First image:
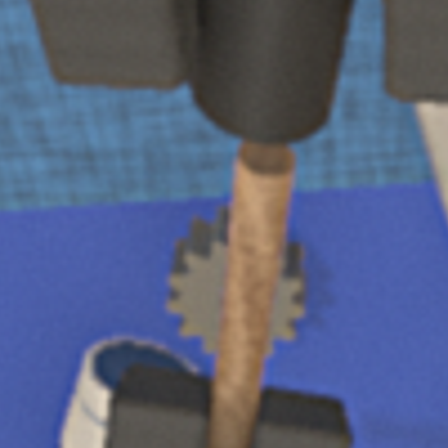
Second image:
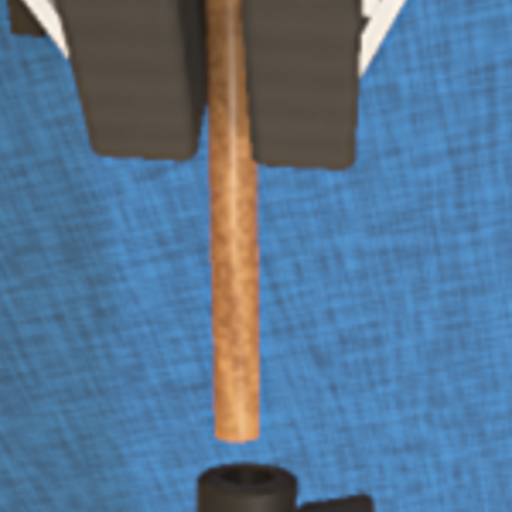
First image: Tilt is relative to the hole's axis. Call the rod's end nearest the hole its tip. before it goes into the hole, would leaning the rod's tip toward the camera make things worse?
no

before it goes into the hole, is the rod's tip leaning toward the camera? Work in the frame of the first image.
no

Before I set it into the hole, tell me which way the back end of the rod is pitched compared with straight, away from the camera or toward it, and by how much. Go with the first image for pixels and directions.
Toward the camera by 2.0°

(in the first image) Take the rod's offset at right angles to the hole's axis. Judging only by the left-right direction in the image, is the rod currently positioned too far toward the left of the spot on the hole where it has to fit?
No

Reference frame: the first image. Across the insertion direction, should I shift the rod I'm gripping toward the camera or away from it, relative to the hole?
I should shift it away from the camera.

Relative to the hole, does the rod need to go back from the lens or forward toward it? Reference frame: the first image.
Back from the lens, 1 mm.
